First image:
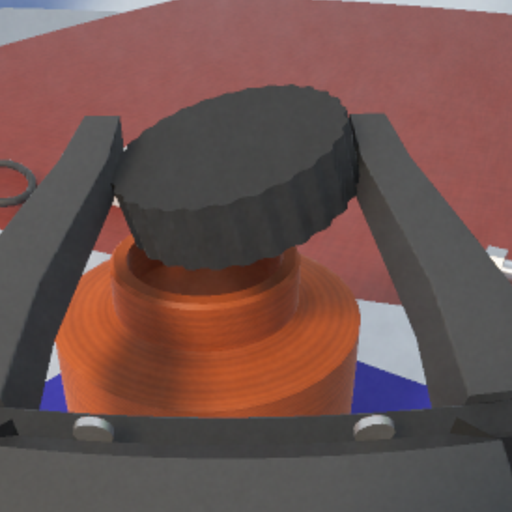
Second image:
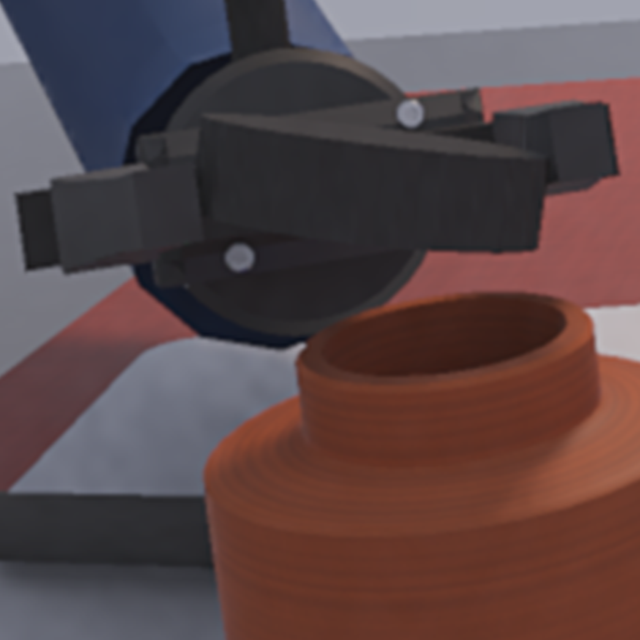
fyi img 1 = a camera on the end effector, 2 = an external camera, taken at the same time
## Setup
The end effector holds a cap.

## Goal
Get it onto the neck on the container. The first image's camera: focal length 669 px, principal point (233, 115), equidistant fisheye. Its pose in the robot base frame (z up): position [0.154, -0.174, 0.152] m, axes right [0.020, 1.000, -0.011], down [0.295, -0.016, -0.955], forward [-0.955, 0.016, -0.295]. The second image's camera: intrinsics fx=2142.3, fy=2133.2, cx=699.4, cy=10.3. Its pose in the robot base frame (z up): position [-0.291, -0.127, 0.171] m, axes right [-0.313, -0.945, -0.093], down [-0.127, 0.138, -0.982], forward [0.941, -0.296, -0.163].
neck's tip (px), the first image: (204, 254)
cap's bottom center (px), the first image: (243, 194)
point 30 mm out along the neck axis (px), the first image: (200, 132)
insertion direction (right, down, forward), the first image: [0.01, 0.96, 0.30]
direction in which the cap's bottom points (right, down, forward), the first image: [0.27, 0.88, 0.39]
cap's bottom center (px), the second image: (365, 227)
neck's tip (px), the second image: (445, 335)
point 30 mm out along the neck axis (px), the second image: (422, 140)
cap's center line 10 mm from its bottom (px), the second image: (374, 161)
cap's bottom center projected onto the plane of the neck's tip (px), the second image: (379, 338)
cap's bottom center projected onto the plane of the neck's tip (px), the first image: (244, 262)

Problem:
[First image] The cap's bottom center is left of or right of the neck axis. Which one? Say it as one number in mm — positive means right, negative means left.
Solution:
9.1

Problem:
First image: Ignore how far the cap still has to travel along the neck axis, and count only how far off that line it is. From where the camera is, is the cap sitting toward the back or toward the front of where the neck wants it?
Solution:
front

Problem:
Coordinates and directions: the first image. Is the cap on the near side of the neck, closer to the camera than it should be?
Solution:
Yes

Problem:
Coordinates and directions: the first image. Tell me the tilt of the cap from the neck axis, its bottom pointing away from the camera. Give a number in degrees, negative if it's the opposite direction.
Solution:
7

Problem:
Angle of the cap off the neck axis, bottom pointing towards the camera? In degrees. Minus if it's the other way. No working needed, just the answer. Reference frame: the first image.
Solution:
-7

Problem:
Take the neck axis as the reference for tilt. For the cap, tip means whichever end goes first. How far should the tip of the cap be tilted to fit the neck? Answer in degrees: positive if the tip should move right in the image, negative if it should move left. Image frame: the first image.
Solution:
-15°

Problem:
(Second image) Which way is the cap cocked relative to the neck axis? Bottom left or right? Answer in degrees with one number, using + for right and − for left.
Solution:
-14

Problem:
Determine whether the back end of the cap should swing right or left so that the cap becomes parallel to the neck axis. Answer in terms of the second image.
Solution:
left
